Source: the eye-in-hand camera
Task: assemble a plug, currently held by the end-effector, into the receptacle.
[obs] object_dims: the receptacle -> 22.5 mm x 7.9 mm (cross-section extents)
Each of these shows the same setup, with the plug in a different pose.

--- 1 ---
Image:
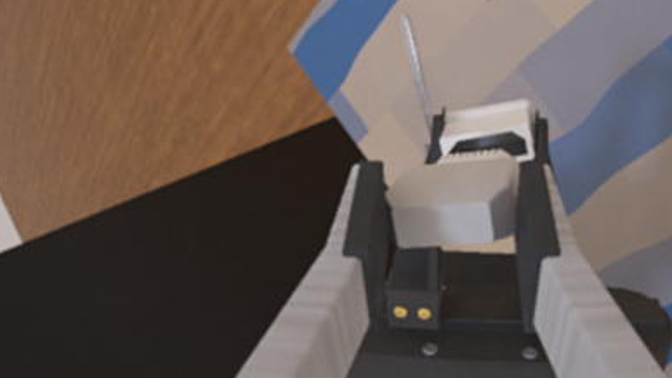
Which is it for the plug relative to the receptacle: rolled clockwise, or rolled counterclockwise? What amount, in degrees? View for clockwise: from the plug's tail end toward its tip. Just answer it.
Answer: Clockwise, 2.8 degrees
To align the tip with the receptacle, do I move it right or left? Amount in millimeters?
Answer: Right, 2.8 mm
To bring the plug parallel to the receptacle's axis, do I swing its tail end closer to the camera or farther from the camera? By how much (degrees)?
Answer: Farther, 1.0 degrees
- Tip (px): (474, 165)
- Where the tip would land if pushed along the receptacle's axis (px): (476, 150)
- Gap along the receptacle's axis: 12.2 mm

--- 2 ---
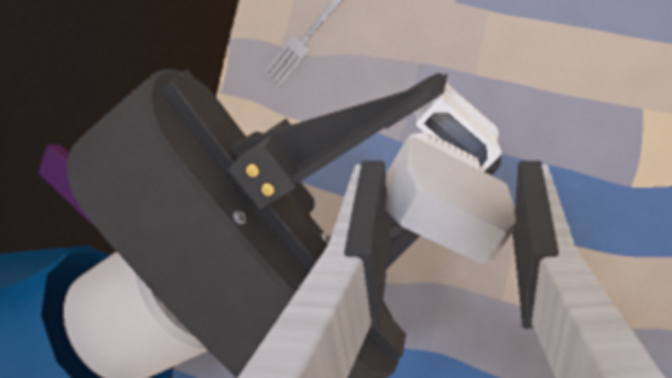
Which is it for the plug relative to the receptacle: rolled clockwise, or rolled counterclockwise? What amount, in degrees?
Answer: Counterclockwise, 12.6 degrees
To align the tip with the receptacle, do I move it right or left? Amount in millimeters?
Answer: Right, 4.7 mm
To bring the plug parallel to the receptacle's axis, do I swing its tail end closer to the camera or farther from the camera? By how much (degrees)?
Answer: Closer, 2.3 degrees
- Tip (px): (445, 156)
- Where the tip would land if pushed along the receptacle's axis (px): (442, 133)
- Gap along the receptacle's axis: 21.1 mm

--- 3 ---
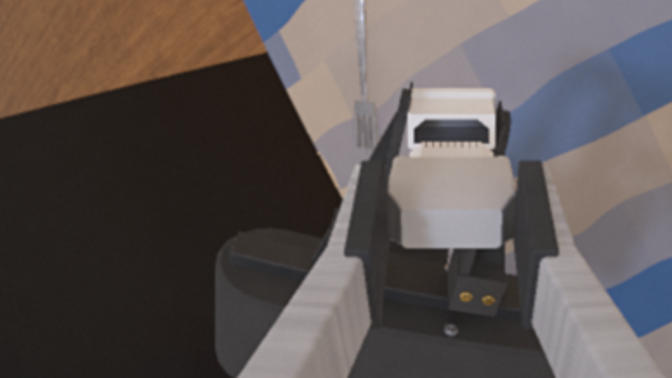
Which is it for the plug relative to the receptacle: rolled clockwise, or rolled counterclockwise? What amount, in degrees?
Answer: 0.0 degrees
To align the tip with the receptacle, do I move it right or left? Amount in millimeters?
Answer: 0.0 mm
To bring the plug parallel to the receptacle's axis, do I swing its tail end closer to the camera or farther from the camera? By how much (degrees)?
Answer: 0.0 degrees
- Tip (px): (451, 154)
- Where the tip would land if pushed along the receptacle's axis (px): (451, 131)
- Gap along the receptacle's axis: 18.1 mm

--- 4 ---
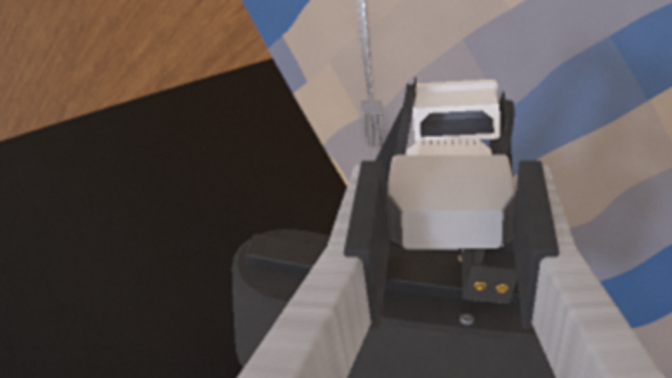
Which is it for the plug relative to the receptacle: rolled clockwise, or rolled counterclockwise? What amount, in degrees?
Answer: Clockwise, 3.1 degrees
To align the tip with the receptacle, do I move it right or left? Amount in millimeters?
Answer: Right, 2.3 mm
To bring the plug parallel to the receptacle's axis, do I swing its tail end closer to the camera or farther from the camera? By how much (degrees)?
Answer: Closer, 1.1 degrees
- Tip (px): (448, 151)
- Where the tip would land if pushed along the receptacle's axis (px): (448, 124)
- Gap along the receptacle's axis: 22.4 mm

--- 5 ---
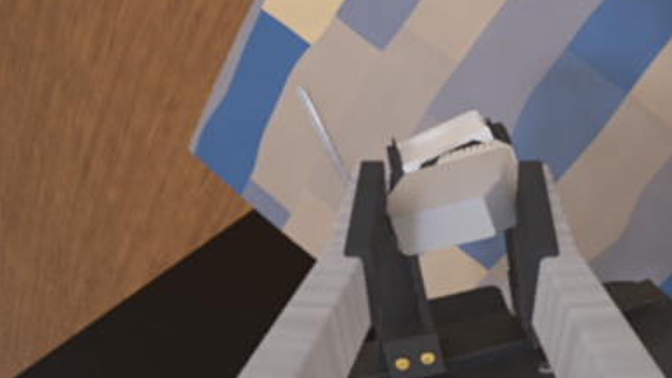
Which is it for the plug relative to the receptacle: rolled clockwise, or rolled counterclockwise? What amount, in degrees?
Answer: Clockwise, 4.4 degrees
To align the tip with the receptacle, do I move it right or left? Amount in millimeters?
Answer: Left, 4.8 mm
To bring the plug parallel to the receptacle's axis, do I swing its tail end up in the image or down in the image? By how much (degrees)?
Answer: Up, 7.6 degrees
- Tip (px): (473, 159)
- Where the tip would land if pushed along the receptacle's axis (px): (470, 156)
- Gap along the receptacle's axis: 3.9 mm

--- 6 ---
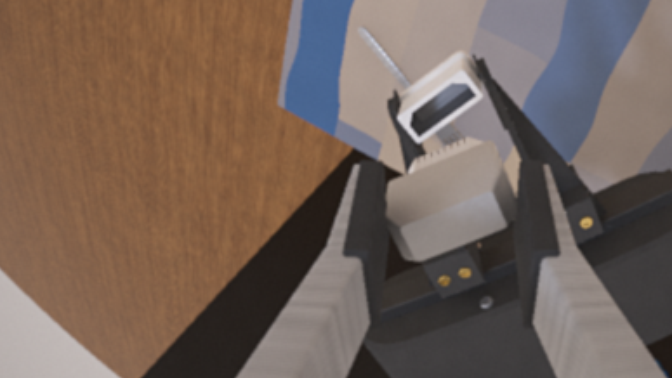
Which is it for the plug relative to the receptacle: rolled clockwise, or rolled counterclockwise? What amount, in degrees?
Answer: Clockwise, 14.2 degrees
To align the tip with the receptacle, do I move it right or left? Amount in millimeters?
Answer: Left, 2.8 mm
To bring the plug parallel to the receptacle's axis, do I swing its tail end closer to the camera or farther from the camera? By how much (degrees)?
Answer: Farther, 2.2 degrees
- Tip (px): (446, 159)
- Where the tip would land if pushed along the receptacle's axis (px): (447, 125)
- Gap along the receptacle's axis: 28.3 mm

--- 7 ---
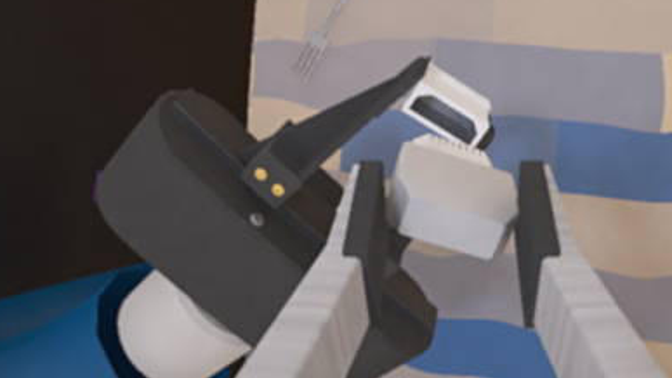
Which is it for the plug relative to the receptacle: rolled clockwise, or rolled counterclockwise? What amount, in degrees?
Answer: Counterclockwise, 14.3 degrees
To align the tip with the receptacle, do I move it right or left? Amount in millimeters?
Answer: Left, 1.8 mm
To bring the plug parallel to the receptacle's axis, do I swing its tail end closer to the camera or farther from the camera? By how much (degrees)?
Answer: Closer, 0.1 degrees
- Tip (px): (451, 154)
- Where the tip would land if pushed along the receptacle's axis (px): (451, 121)
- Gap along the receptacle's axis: 27.8 mm

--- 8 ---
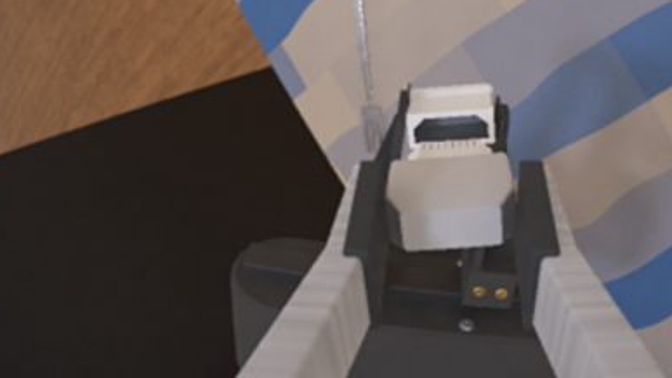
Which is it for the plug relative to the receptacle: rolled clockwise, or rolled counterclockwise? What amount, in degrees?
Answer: 0.0 degrees
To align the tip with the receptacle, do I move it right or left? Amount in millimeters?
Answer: Right, 0.3 mm
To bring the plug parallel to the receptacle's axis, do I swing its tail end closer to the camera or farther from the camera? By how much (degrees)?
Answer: 0.0 degrees
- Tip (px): (450, 154)
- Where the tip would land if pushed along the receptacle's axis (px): (449, 129)
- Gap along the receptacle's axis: 20.6 mm
